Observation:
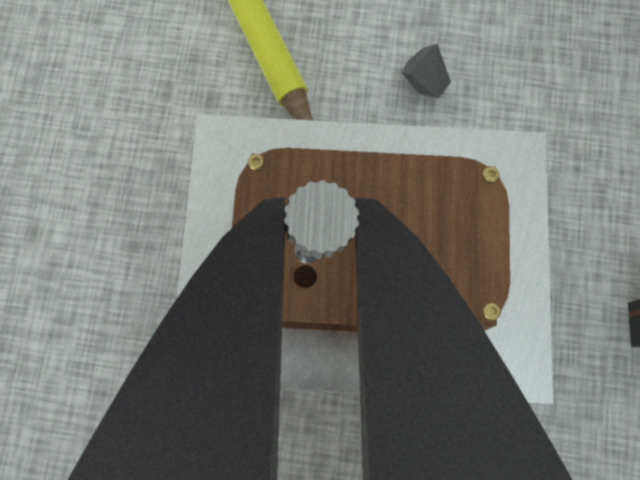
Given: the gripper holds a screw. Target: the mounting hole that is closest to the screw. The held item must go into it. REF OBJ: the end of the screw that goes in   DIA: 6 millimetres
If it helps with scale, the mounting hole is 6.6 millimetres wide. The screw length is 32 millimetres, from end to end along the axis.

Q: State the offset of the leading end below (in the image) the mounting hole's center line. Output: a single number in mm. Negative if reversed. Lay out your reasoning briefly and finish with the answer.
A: Leading end at [307, 252], mounting hole at [305, 275]
Gap along the axis ≈ 26.4 mm
Pushed straight in, it lands at [308, 273]
Its miss has a component of 2.9 px toward the top of the picture
Scale that way ≈ 3.55 px/mm
Offset = 2.9 / 3.55 = 0.8 mm
=> -0.8
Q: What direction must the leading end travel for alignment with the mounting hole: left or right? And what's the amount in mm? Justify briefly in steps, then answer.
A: Leading end at [307, 252], mounting hole at [305, 275]
Gap along the axis ≈ 26.4 mm
Pushed straight in, it lands at [308, 273]
Its miss has a component of 3.8 px right
Scale that way ≈ 3.61 px/mm
Offset = 3.8 / 3.61 = 1.1 mm
=> left, 1.1 mm
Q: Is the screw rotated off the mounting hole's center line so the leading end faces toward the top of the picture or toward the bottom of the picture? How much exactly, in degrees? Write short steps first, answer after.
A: Leading end at [307, 252]
30 mm back along its center line: [320, 219]
If it were straight, that would be at [304, 217]
The difference has a component of 1.1 px toward the bottom of the picture
At about 4.97 px/mm, that's 1.1 / 4.97 = 0.2 mm
Its upper end leans asin(0.2 / 30) = 0° that way
=> 0°
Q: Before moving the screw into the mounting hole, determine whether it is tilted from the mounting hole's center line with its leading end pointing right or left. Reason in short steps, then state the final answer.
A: Leading end at [307, 252]
30 mm back along its center line: [320, 219]
If it were straight, that would be at [304, 217]
The difference has a component of 16.5 px right
At about 5.16 px/mm, that's 16.5 / 5.16 = 3.2 mm
Its upper end leans asin(3.2 / 30) = 6° that way, so its leading end points left
=> left
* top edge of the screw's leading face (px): [307, 240]
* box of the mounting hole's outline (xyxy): [293, 264, 317, 287]
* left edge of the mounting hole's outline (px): [293, 275]
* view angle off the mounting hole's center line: 11°
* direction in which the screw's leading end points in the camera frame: [-0.11, 0.23, 0.97]
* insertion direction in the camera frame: [0.00, 0.24, 0.97]
